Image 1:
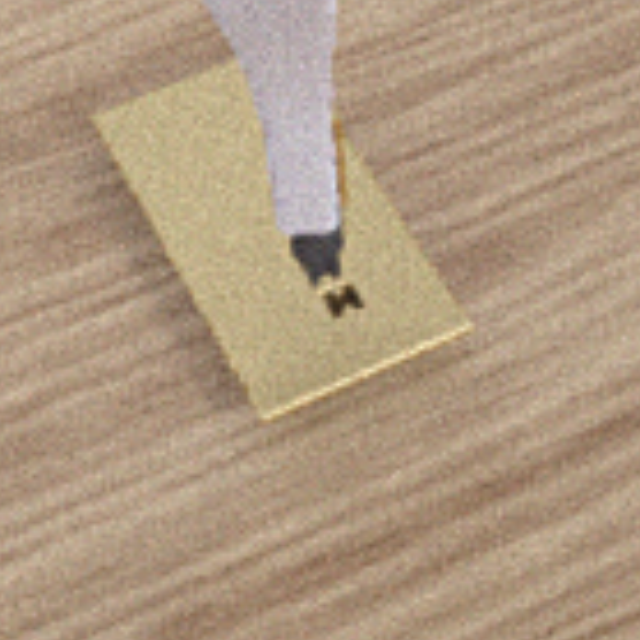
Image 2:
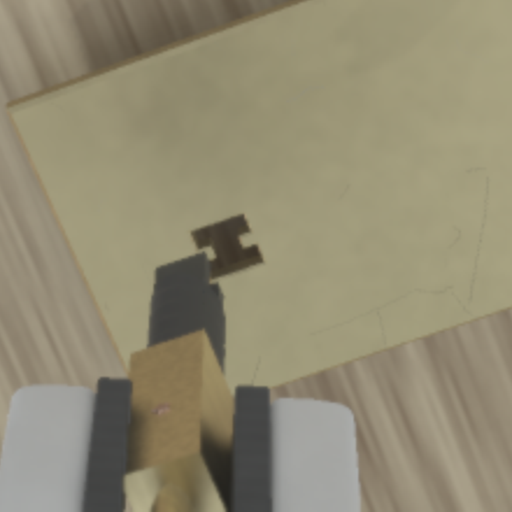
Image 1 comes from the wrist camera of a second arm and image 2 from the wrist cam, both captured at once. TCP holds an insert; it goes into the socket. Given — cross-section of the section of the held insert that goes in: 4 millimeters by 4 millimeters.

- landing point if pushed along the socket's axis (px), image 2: [193, 219]
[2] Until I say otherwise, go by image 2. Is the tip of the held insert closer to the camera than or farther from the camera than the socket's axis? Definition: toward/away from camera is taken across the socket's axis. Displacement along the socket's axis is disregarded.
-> closer
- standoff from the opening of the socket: 10 mm
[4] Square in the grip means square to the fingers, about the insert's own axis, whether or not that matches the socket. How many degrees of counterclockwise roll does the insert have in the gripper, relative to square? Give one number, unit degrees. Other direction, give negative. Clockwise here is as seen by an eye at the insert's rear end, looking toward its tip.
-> +24
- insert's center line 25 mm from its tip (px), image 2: [180, 465]
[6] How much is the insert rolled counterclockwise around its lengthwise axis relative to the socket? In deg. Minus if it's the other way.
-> -1
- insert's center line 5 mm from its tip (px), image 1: [317, 247]
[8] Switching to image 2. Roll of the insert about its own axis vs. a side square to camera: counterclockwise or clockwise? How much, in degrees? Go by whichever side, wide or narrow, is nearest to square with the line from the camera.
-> counterclockwise, 24°
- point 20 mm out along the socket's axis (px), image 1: [333, 203]
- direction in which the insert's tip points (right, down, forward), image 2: [0.04, -0.29, 0.96]
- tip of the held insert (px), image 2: [189, 280]
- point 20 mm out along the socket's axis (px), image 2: [224, 379]
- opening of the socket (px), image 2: [227, 248]
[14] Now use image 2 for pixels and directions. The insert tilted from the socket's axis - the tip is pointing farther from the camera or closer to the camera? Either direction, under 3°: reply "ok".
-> ok
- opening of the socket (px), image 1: [342, 299]
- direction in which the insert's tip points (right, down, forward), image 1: [0.00, 0.51, 0.86]
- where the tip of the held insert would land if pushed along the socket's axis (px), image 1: [325, 317]
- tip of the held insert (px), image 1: [320, 271]
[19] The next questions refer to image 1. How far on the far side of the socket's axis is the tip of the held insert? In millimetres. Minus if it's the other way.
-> -3
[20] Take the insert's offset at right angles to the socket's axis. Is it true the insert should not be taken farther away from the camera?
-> No
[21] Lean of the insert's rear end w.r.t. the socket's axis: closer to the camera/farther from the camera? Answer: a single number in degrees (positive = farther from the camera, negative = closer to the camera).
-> 0
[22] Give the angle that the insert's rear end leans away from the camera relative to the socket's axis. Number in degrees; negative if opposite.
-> 0
